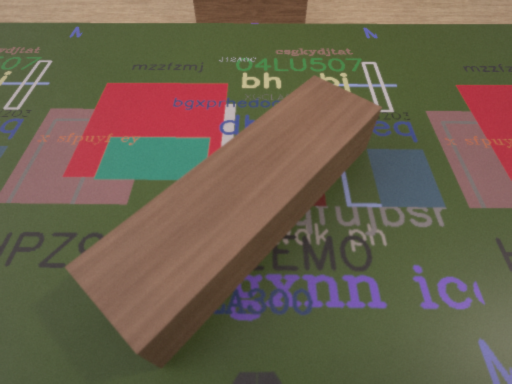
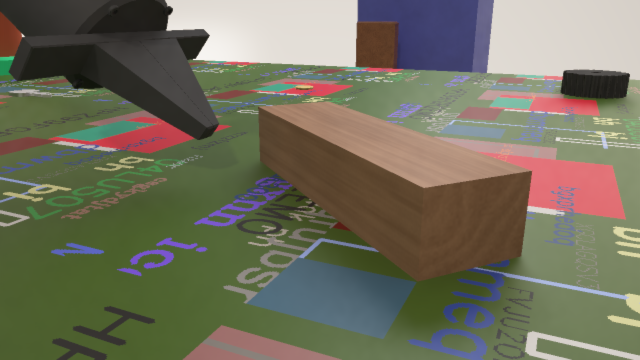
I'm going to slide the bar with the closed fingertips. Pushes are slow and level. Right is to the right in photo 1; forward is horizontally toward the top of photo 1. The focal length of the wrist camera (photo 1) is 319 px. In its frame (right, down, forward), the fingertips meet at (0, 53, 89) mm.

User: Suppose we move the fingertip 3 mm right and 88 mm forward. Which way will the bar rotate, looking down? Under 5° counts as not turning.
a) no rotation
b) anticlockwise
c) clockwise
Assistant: a

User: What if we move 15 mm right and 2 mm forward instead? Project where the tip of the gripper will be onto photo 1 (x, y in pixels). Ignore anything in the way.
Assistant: (308, 374)

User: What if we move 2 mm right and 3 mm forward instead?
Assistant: (264, 370)

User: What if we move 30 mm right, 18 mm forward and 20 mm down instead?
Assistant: (338, 330)
